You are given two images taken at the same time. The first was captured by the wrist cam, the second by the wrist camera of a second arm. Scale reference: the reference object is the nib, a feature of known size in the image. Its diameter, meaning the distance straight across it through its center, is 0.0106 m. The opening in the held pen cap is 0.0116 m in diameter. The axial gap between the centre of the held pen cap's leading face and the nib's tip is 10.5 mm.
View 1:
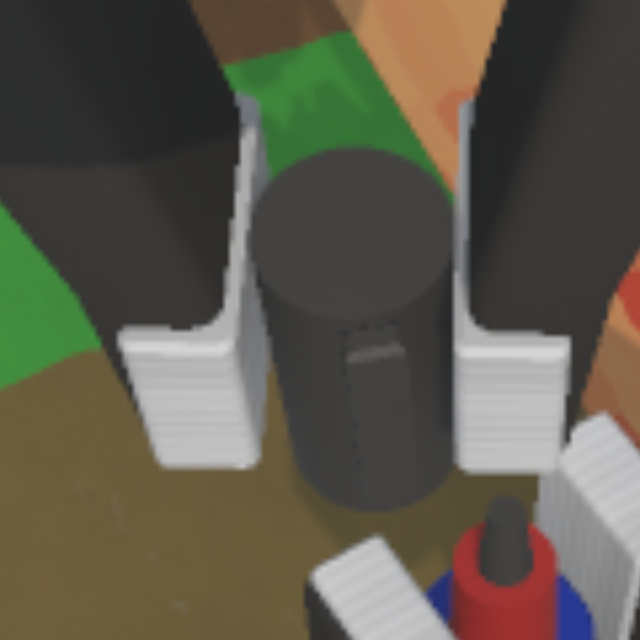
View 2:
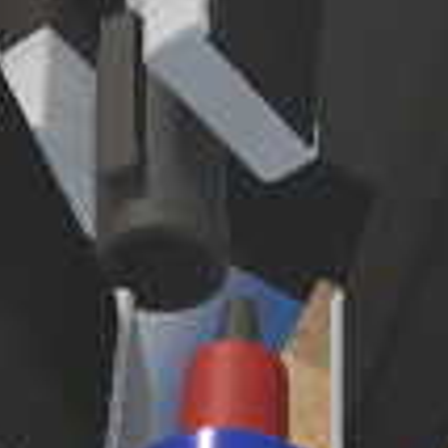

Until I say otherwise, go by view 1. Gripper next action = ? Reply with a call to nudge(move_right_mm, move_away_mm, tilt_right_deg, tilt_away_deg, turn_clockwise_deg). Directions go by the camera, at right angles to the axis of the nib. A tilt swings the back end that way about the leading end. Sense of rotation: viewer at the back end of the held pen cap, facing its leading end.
nudge(10.8, -0.5, 1, 7, 0)
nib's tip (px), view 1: [506, 510]
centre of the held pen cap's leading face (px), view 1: [376, 437]
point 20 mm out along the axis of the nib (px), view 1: [511, 368]
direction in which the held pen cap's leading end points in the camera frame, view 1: [0.00, 0.43, 0.90]
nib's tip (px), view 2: [240, 306]
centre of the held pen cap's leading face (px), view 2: [162, 272]
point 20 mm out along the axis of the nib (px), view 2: [248, 162]
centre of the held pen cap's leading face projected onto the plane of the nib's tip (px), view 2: [154, 350]
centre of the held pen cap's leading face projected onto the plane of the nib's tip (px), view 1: [382, 508]

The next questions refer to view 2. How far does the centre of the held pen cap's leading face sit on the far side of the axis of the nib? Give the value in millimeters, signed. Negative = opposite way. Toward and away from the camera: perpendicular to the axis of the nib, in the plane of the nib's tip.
7

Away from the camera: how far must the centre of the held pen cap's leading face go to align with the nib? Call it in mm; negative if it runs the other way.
-7

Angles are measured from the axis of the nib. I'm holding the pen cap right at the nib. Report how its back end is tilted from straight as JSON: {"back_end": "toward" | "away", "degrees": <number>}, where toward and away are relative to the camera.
{"back_end": "toward", "degrees": 5}
